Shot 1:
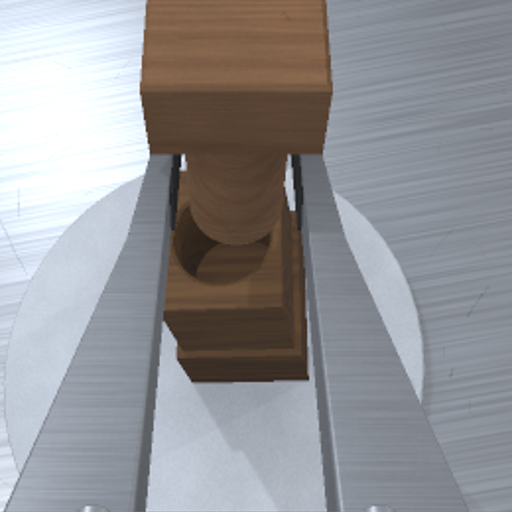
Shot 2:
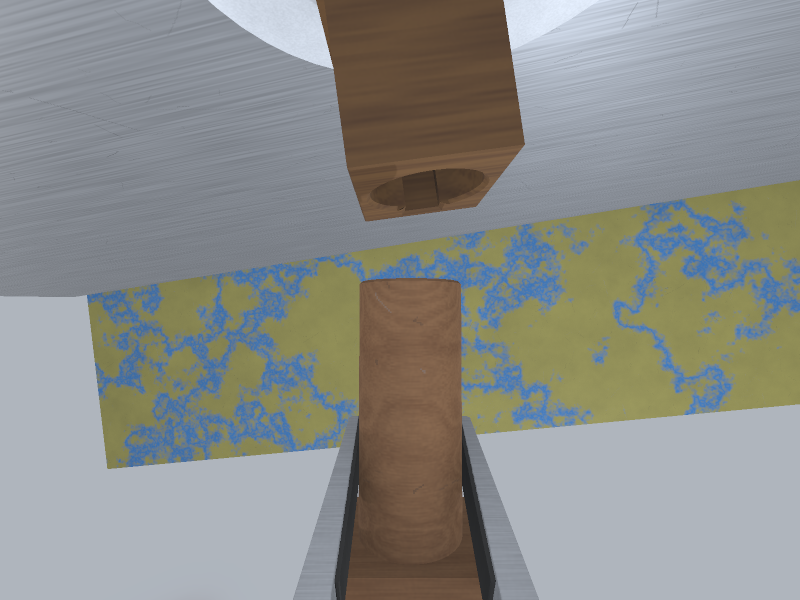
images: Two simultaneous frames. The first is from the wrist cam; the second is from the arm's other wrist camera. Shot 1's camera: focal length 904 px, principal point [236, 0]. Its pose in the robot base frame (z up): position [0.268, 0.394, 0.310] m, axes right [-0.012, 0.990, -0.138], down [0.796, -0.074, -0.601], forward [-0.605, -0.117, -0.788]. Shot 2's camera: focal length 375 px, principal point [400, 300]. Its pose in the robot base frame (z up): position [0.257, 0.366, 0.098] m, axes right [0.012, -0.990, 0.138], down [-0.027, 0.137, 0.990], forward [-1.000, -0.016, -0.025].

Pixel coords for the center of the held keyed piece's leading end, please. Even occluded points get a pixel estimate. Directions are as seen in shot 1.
[236, 201]
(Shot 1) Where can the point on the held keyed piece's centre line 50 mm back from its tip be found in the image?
[236, 104]
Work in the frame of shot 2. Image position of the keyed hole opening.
[427, 192]
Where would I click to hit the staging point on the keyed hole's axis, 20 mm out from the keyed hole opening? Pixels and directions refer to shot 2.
[438, 273]
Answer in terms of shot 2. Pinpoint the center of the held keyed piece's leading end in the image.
[410, 282]
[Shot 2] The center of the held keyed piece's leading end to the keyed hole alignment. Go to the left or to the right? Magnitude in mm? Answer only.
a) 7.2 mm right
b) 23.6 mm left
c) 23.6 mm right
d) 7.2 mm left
a
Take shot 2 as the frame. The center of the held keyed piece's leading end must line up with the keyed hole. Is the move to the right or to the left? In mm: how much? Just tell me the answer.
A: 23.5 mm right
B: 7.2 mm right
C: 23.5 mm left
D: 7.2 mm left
B
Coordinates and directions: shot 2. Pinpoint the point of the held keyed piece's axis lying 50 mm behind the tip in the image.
[410, 492]
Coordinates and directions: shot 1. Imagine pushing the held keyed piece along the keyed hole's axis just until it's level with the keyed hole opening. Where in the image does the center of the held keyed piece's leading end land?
[246, 233]
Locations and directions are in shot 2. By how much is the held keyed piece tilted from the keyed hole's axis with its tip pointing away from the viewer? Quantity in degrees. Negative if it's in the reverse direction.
1.1
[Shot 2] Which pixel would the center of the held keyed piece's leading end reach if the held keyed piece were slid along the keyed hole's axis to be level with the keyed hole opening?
[398, 196]
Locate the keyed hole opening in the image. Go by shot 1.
[221, 234]
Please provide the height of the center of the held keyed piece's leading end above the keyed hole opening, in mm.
21.1 mm
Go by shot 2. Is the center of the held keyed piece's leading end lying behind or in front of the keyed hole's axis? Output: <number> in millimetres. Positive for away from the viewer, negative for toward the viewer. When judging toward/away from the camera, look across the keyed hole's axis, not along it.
-0.6
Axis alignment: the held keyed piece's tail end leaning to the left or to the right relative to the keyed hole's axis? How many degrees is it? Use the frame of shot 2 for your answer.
Left, 7.8 degrees
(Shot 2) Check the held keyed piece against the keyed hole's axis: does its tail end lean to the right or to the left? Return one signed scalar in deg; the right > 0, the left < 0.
-7.8
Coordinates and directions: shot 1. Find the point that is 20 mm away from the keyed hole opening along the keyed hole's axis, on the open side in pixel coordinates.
[209, 204]
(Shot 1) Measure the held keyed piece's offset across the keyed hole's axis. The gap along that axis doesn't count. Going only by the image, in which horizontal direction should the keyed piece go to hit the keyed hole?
Leftward
